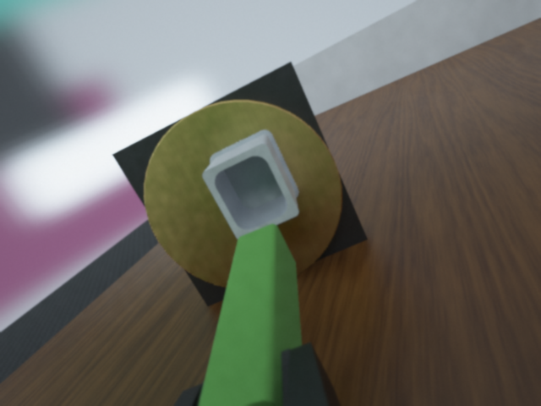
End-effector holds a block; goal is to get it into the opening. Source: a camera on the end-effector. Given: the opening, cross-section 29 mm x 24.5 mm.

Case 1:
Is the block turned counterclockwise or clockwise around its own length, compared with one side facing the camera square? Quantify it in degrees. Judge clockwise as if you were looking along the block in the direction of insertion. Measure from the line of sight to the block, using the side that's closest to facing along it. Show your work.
Across its leading end, its midline runs from (248, 259) to (286, 244)
Square to the camera, that would run from (245, 250) to (288, 253)
So it's rolled about 28° counterclockwise
Answer: 28° counterclockwise

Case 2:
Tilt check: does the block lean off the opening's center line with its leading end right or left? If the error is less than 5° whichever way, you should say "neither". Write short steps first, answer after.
Leading end at (267, 251)
50 mm back along its center line: (260, 348)
If it were straight, that would be at (263, 337)
The difference has a component of 1.9 px left
At about 3.75 px/mm, that's 1.9 / 3.75 = 0.5 mm
Its rear end leans asin(0.5 / 50) = 1° that way, so its leading end points right
Answer: neither

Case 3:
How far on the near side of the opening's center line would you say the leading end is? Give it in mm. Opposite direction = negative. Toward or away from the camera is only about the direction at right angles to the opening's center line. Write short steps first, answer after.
Leading end at (267, 251), opening at (251, 194)
Gap along the axis ≈ 15.2 mm
Pushed straight in, it lands at (267, 236)
Its miss has a component of 40.4 px to the far side
Scale that way ≈ 2.15 px/mm
Offset = 40.4 / 2.15 = 18.8 mm
Answer: -18.8

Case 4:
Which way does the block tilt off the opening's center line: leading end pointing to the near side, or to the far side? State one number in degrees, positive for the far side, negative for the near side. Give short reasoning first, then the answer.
If it were straight, the block would be seen about 27° from end-on
It's seen about 31° from end-on
Its rear end leans 31 - 27 = 4° to the far side, so its leading end points to the near side
Answer: -4
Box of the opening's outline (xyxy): [209, 151, 291, 233]
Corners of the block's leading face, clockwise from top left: (236, 238), (275, 222), (297, 265), (259, 279)
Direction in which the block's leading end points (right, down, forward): [0.03, -0.39, 0.92]
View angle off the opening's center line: 17°
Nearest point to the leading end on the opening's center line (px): (248, 205)
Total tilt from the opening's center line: 4°
